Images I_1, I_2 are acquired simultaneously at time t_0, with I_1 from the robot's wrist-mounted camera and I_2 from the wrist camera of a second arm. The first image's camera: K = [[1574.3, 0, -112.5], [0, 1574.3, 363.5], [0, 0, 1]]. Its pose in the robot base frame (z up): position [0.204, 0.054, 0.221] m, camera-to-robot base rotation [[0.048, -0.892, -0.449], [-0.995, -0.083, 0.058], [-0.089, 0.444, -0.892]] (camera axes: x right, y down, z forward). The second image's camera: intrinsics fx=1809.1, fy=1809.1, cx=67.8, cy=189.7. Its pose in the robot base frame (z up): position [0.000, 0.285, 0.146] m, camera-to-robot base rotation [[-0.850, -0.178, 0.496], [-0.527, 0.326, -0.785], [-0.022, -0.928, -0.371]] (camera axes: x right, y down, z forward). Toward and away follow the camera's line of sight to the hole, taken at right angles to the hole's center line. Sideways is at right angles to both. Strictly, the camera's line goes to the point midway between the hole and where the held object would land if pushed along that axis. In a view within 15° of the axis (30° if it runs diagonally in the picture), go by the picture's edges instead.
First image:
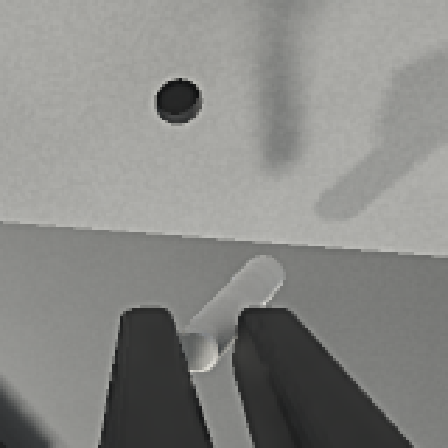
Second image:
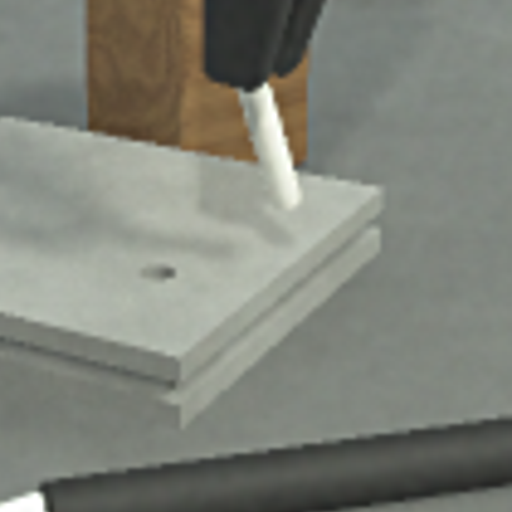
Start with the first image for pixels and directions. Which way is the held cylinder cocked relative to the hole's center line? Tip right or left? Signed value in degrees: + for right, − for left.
16

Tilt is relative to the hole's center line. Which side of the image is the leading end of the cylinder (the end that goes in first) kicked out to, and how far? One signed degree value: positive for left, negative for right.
-16°

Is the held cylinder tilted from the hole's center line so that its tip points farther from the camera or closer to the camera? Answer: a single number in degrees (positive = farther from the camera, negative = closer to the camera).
14

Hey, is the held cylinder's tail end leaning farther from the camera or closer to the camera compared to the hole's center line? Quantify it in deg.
14 degrees closer

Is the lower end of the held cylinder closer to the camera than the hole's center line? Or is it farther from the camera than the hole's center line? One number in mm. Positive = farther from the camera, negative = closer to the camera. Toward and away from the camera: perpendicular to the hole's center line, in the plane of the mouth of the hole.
22.3

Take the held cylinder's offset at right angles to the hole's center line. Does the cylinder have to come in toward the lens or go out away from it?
in
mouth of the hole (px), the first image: (178, 101)
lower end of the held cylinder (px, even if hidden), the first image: (264, 273)
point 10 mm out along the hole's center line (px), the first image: (184, 124)
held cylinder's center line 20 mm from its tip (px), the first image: (229, 313)
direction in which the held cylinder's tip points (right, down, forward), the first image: [0.42, -0.29, 0.86]
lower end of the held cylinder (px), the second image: (286, 202)
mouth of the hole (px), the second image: (157, 272)
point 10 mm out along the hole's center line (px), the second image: (157, 220)
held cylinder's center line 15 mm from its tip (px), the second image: (266, 134)
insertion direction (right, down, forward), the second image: [0.02, 0.93, 0.37]
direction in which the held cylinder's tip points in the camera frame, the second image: [0.29, 0.77, 0.56]
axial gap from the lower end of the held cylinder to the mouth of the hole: 12.5 mm
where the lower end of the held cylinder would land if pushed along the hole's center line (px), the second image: (285, 267)
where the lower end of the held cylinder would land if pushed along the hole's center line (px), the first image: (253, 238)

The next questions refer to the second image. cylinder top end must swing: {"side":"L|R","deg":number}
{"side":"R","deg":15}

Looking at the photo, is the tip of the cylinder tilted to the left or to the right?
To the right.
